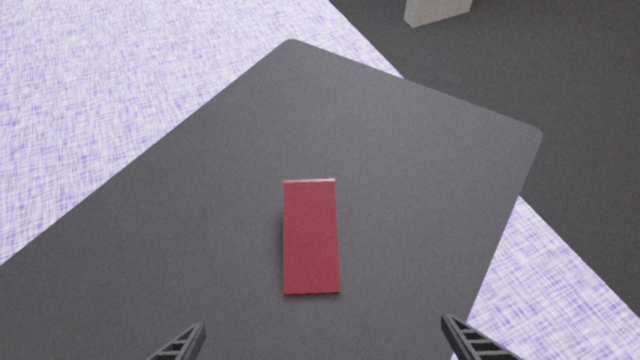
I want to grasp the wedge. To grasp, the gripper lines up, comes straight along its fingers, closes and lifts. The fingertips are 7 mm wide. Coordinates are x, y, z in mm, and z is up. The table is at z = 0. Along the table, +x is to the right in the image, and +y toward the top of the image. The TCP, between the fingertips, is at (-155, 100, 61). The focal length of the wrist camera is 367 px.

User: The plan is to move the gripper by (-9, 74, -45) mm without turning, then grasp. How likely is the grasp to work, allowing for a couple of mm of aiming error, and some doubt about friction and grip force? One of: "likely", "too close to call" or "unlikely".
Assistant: too close to call
